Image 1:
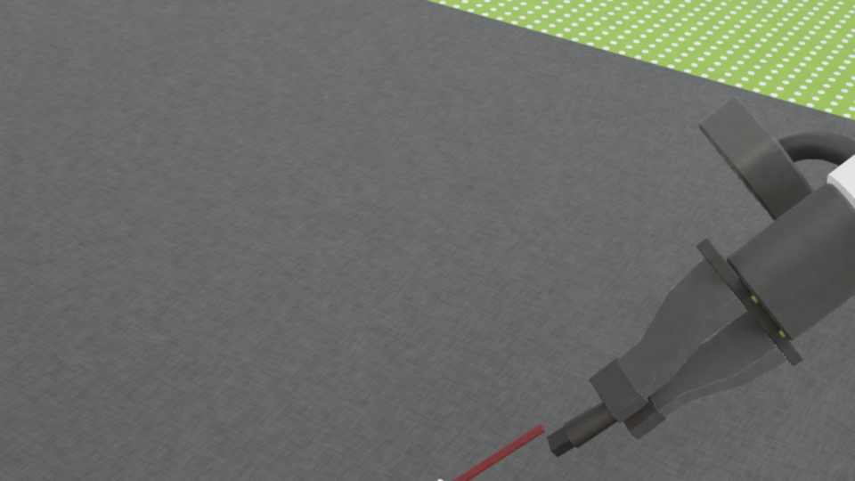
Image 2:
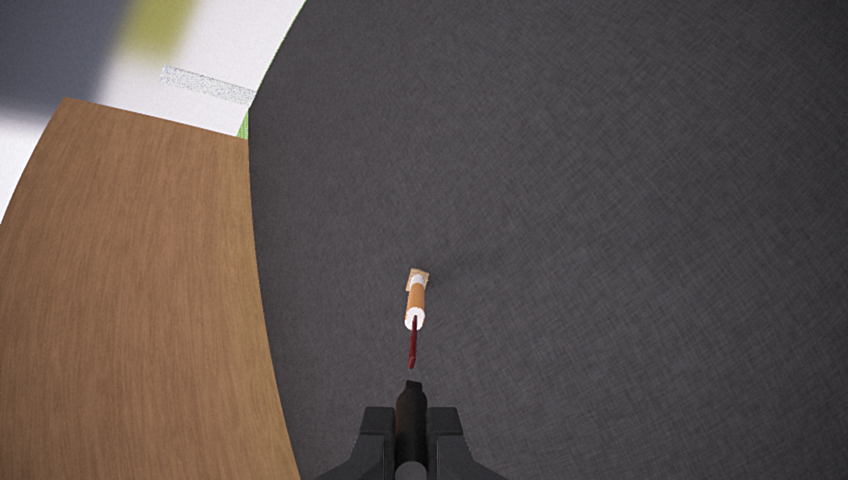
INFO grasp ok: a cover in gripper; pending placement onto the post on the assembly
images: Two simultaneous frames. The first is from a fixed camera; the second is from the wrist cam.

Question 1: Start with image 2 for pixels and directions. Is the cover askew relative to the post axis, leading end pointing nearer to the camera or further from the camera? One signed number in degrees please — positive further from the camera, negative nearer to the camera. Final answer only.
-0.2

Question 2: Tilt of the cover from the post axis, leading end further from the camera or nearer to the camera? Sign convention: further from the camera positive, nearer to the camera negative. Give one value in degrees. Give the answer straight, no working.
-0.2
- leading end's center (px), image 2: (411, 391)
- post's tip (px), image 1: (543, 427)
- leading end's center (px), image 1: (552, 447)
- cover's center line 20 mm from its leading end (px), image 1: (587, 425)

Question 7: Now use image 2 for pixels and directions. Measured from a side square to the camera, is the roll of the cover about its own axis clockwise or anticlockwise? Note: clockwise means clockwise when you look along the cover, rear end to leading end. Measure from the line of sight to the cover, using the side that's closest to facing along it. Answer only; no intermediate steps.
clockwise
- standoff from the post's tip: 0 mm
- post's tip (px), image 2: (411, 363)
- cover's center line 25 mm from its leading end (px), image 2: (411, 425)
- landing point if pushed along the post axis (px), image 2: (411, 390)

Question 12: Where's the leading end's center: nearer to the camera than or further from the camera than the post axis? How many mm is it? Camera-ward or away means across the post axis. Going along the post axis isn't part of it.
12 mm further

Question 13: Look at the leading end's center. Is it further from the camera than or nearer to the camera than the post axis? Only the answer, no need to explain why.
further
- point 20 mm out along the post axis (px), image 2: (410, 386)
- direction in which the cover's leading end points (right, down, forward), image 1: [-0.80, 0.55, 0.25]
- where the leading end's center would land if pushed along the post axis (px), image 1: (551, 447)

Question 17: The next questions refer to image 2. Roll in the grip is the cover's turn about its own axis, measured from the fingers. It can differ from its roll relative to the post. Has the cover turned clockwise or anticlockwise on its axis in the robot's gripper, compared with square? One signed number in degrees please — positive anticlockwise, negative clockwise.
-12.3
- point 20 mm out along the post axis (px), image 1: (577, 405)

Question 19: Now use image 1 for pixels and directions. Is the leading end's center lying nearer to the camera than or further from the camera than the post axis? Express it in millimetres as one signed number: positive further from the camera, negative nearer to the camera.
-7

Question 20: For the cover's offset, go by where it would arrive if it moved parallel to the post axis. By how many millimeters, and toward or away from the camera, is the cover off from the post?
7 mm toward the camera.

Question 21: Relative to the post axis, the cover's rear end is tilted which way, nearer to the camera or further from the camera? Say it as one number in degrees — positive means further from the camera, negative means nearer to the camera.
0.7
